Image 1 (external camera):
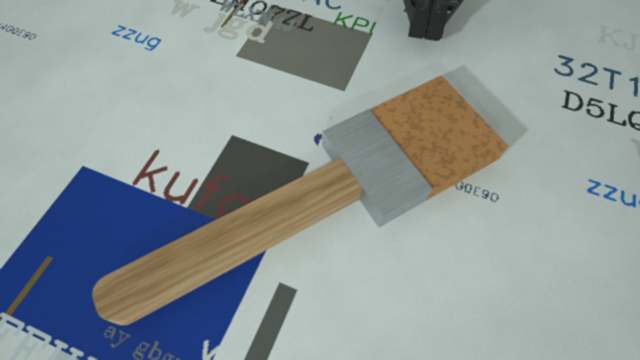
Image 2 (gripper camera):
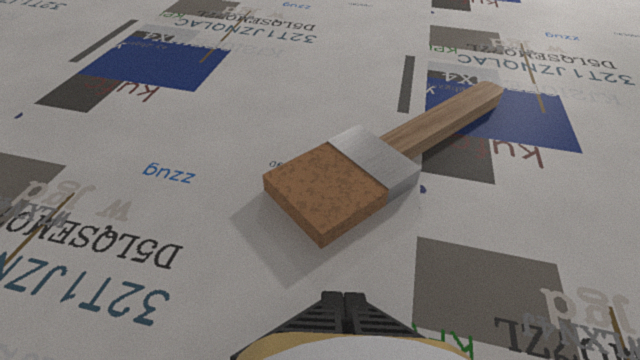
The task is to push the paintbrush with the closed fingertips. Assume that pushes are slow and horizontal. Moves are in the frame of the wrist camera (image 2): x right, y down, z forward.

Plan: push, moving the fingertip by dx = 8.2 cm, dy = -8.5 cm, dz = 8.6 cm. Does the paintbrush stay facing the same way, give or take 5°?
Yes.
